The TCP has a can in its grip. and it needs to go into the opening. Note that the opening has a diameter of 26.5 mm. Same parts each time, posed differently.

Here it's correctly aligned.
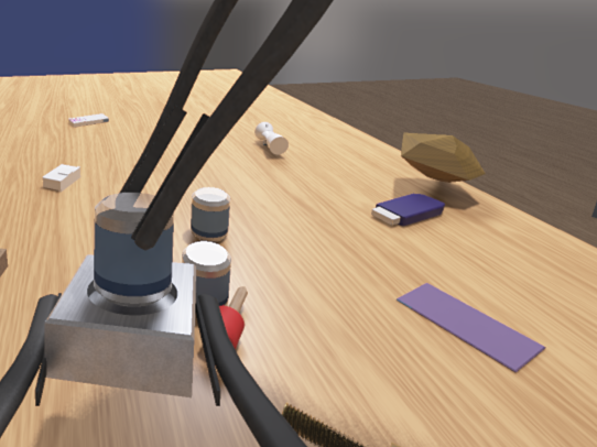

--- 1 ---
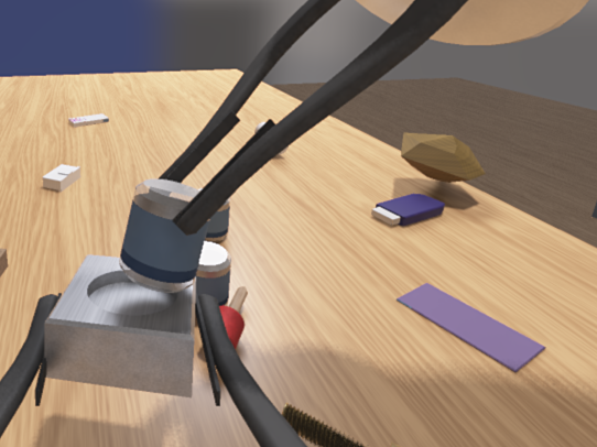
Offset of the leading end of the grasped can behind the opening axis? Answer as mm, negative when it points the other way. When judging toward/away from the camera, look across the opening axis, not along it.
1.5
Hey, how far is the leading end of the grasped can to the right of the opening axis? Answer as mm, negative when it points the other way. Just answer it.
6.5
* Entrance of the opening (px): (132, 290)

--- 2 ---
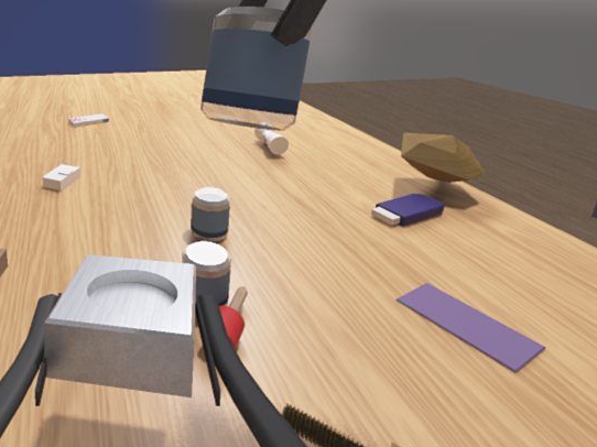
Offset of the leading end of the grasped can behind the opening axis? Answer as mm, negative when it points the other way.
-10.9
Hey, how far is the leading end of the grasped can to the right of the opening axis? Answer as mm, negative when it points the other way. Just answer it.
27.9
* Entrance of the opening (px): (132, 290)

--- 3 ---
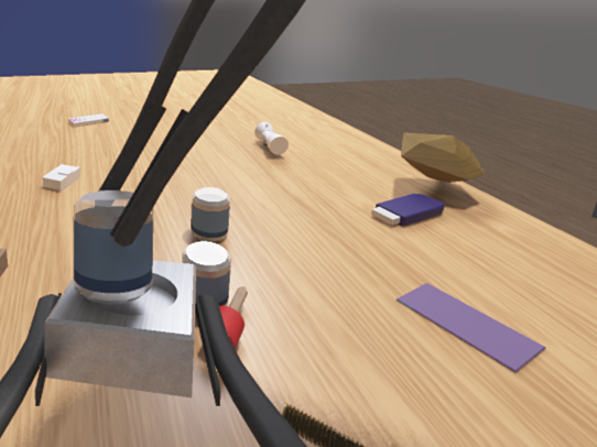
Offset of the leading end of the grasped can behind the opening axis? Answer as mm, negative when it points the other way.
-1.4
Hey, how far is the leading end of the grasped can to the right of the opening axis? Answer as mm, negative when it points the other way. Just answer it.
-5.6
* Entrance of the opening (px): (132, 290)
